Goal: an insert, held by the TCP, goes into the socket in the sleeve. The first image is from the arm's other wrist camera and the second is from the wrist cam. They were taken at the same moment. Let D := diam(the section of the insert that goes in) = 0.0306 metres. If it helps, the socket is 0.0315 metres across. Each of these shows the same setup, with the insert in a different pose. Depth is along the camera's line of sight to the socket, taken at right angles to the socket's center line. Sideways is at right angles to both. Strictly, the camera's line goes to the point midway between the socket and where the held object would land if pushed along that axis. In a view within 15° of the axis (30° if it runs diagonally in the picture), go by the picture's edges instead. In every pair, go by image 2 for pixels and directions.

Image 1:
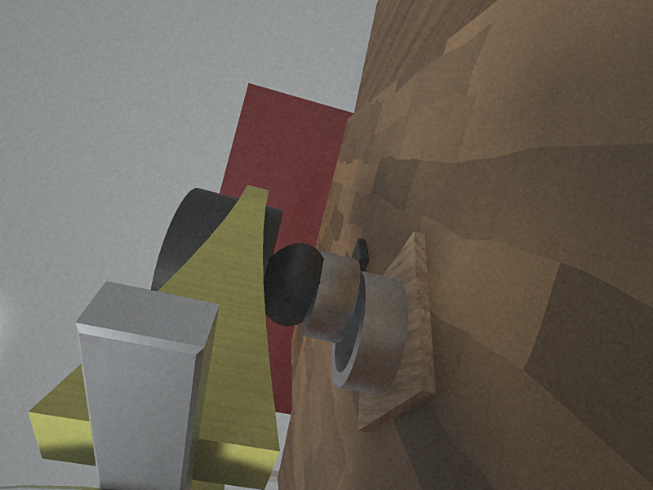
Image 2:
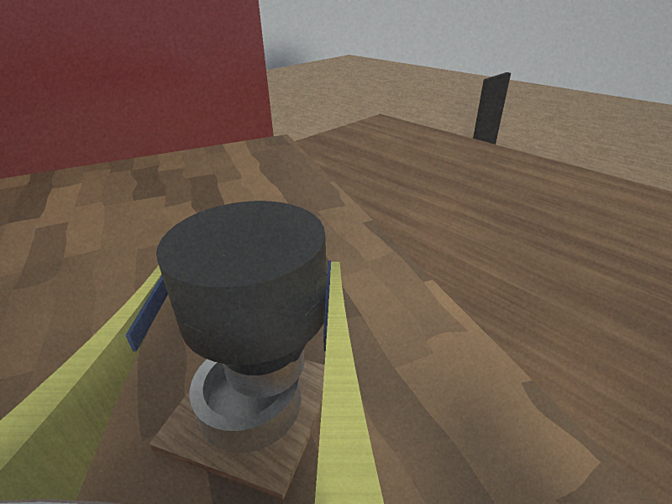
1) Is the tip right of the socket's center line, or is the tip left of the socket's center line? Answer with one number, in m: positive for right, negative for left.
0.0088
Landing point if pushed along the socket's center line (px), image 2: (266,369)
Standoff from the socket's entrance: 0.0019 m

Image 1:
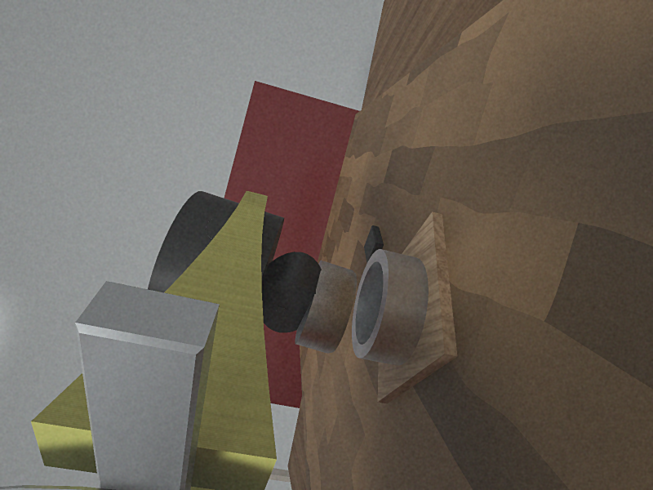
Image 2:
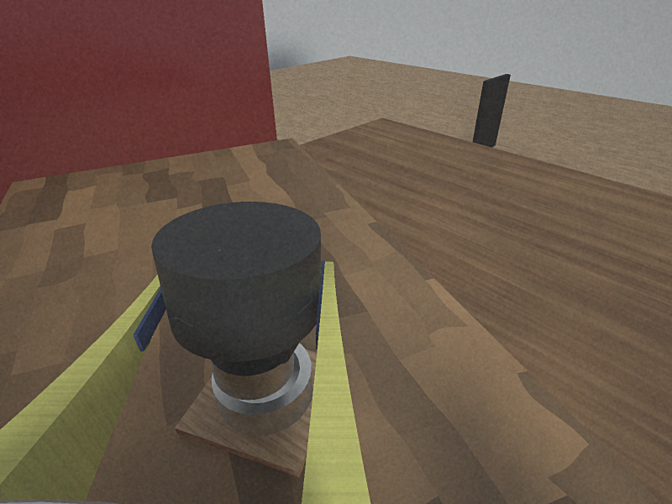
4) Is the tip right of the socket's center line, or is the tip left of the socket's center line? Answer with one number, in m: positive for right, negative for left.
-0.0028
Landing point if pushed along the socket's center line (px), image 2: (258,385)
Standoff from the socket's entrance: 0.0101 m

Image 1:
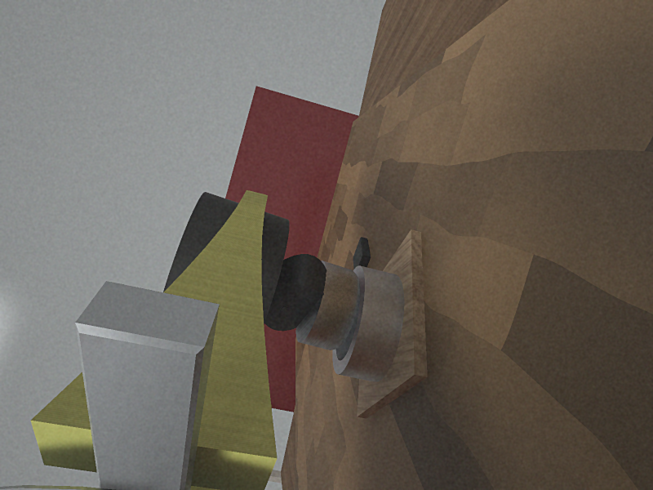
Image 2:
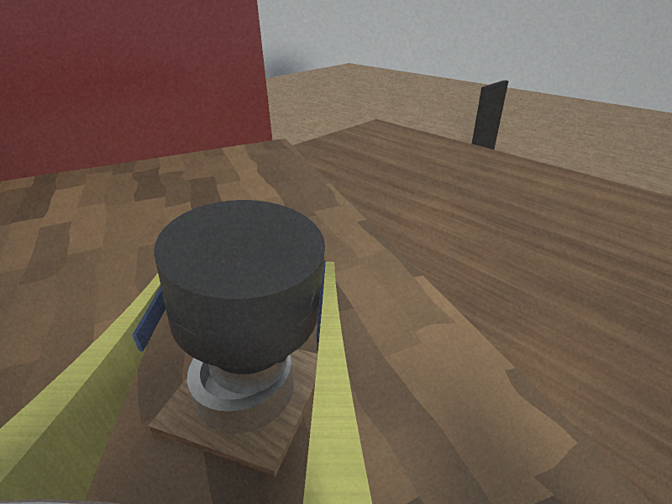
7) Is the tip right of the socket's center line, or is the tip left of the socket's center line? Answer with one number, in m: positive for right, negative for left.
0.0037
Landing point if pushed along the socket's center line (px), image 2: (249,366)
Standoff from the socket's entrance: 0.0030 m

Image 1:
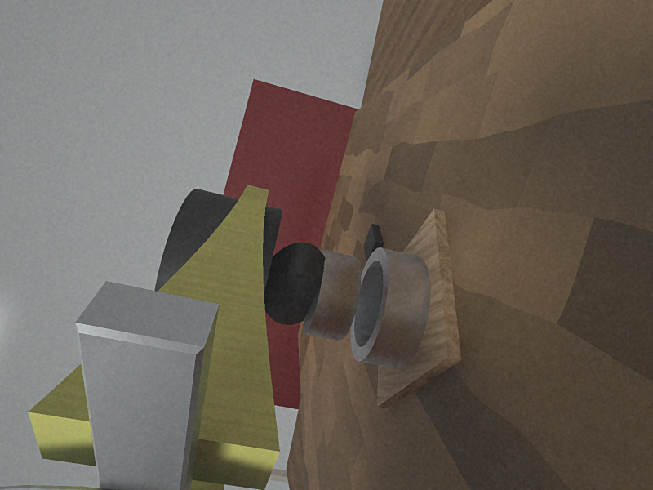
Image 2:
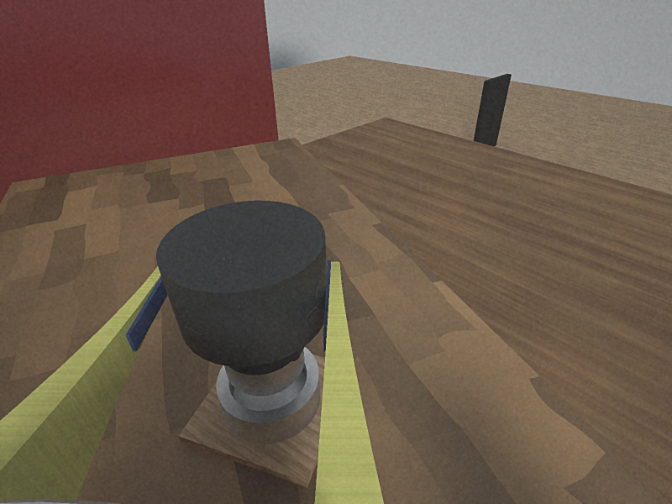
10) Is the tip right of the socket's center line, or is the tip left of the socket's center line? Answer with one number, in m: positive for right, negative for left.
0.0000
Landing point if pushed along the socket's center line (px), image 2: (268,376)
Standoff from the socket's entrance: 0.0072 m

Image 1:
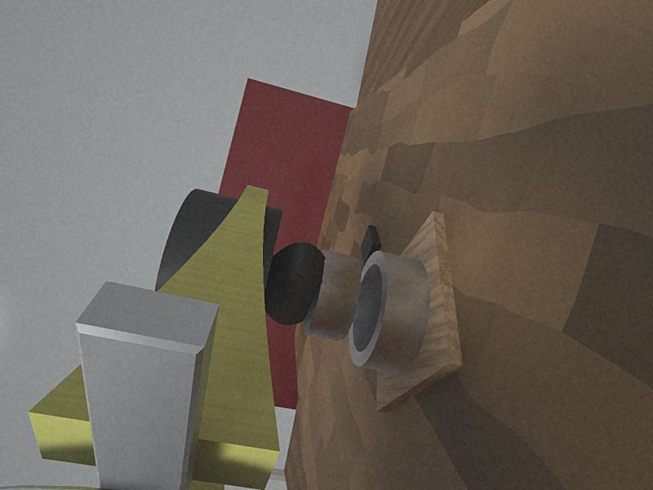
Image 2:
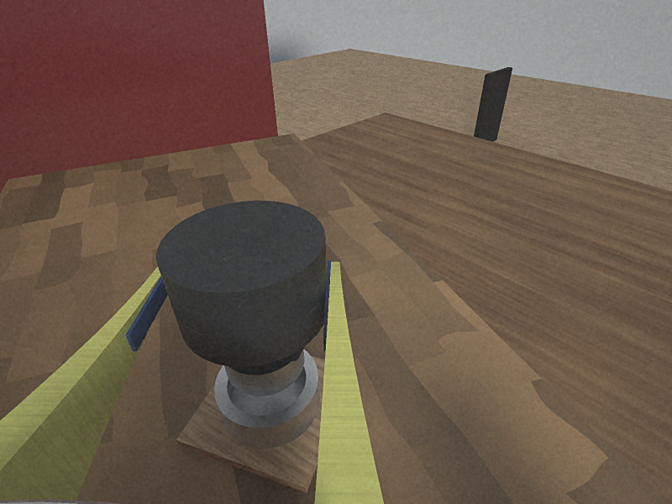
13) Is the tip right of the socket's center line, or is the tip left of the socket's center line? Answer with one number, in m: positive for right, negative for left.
0.0008
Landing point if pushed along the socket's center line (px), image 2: (268,374)
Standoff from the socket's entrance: 0.0066 m
